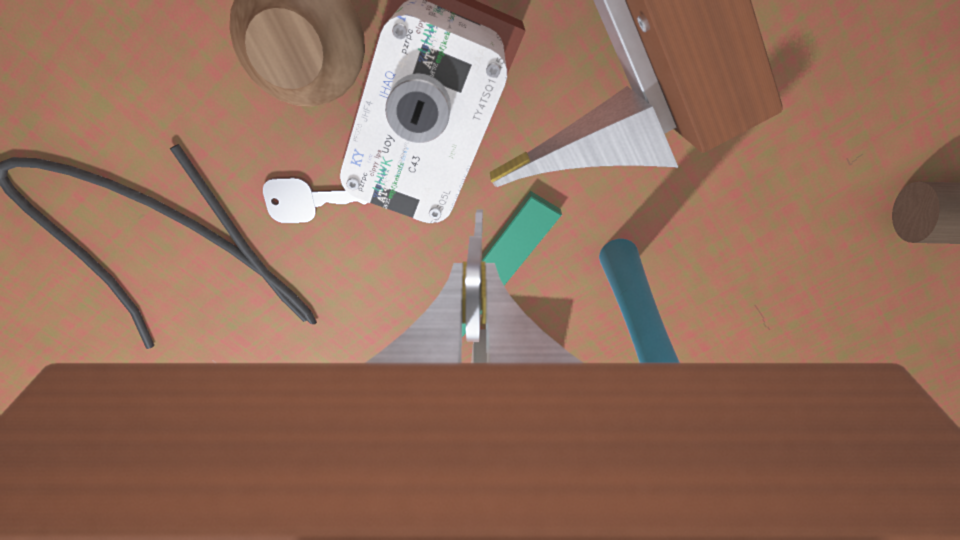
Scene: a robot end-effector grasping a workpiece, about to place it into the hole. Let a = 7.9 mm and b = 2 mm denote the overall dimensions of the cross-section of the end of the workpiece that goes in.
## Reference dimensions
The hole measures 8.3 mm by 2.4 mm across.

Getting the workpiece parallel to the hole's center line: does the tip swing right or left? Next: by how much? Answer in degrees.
Left, 1 degree

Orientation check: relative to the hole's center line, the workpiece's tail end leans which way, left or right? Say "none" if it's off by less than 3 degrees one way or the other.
none

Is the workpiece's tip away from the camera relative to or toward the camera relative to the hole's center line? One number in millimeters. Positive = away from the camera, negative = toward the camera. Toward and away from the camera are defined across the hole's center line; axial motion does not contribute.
21.4

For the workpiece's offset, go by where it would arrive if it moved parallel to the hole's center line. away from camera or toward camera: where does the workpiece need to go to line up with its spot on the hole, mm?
toward camera, 21.4 mm

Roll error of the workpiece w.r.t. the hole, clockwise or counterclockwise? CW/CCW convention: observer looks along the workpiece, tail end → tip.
Counterclockwise

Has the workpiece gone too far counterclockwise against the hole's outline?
Yes
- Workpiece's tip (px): (479,212)
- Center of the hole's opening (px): (417,112)
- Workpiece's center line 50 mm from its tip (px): (473,305)
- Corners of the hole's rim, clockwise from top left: (418,99), (424,102), (416,125), (410,122)
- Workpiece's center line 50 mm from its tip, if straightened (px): (478,307)
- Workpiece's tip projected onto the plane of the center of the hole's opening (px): (480,182)
